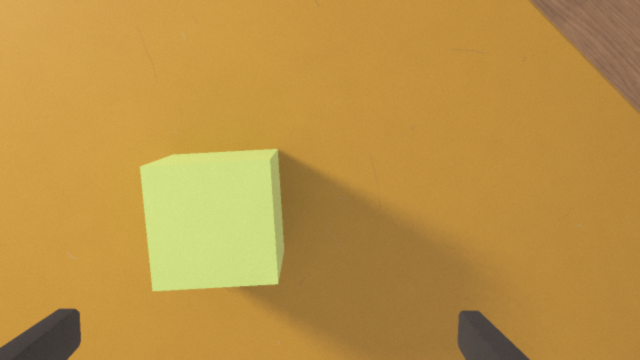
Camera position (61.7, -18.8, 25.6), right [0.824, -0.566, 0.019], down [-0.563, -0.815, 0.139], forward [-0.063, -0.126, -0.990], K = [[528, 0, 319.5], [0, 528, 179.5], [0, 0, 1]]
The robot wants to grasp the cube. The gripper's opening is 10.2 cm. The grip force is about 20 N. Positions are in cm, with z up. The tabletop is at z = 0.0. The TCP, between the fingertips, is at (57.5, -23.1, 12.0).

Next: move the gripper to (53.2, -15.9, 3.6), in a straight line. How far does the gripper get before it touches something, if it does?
About 9.9 cm

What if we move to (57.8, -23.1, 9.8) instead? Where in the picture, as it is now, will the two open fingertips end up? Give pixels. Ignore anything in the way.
(120, 290) and (447, 292)

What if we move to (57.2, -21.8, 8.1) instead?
(101, 255) and (401, 257)

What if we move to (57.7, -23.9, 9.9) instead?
(133, 316) and (460, 318)

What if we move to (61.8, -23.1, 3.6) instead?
(247, 188) and (487, 190)

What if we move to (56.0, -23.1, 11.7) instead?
(43, 350) and (411, 352)
